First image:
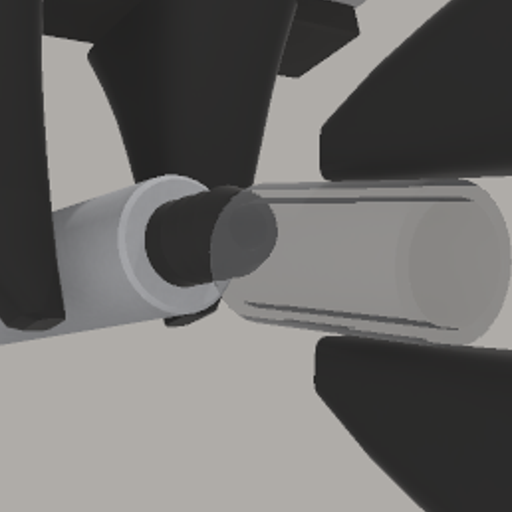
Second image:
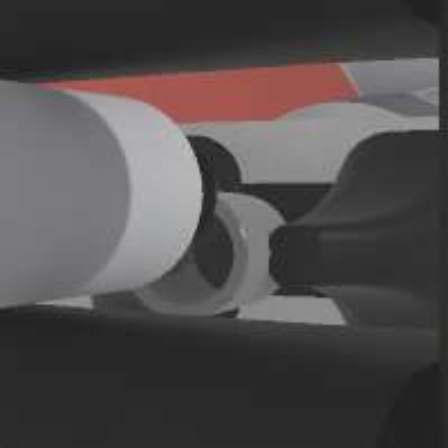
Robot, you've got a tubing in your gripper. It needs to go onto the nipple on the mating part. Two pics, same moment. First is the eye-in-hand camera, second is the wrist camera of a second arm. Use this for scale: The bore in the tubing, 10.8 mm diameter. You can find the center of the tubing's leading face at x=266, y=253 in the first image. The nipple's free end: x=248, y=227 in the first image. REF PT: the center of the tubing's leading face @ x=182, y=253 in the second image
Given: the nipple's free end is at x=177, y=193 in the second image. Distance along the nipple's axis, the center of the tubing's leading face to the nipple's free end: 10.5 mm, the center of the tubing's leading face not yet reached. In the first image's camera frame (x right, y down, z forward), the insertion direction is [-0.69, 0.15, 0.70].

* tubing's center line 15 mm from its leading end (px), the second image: x=216, y=251
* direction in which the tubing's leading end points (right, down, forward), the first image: [-0.68, -0.01, 0.73]
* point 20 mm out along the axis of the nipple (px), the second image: x=256, y=193
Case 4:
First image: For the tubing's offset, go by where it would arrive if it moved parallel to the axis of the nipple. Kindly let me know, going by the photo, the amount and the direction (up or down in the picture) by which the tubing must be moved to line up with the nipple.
Up, 3.0 mm
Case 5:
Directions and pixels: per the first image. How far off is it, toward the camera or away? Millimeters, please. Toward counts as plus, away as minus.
+7.0 mm
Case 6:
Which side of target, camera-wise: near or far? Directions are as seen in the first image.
Near.
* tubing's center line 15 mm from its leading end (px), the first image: x=371, y=258
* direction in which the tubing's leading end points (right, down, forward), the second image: [-0.40, -0.02, -0.91]
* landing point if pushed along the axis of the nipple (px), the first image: x=203, y=266
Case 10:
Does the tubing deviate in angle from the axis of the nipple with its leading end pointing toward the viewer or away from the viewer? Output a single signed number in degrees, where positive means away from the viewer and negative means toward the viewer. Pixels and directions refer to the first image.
3
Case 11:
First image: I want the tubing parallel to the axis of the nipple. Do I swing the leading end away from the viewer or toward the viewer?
toward
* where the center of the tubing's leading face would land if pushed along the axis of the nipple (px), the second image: x=135, y=258
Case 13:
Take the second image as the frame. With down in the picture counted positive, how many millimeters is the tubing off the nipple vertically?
5.9 mm
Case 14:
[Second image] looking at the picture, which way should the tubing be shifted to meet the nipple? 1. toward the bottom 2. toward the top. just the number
2
